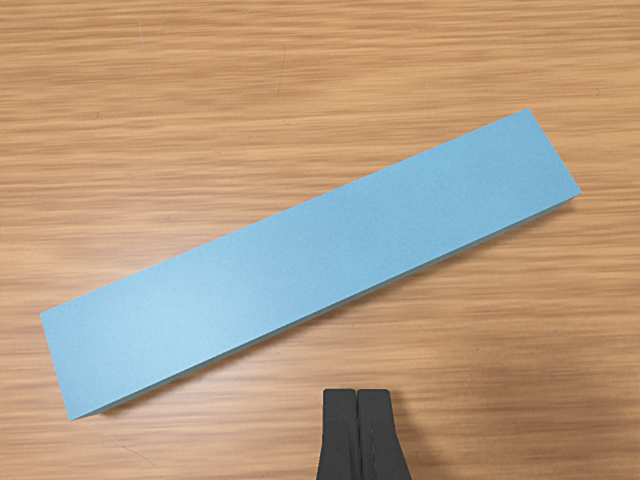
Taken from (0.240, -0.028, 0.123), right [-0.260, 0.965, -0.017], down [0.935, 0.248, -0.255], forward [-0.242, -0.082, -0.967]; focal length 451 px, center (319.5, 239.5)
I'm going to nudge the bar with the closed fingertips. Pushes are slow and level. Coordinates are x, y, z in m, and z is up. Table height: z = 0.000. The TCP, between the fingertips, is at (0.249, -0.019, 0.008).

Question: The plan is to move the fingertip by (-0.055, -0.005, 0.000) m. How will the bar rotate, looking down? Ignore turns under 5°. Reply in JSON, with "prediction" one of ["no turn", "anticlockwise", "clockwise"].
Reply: {"prediction": "anticlockwise"}
